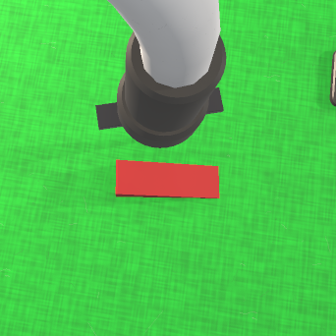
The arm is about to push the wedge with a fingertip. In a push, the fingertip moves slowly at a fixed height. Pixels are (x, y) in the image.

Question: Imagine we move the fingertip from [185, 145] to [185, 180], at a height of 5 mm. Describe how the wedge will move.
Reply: It slides, and turns clockwise by about 20° (seen from above).
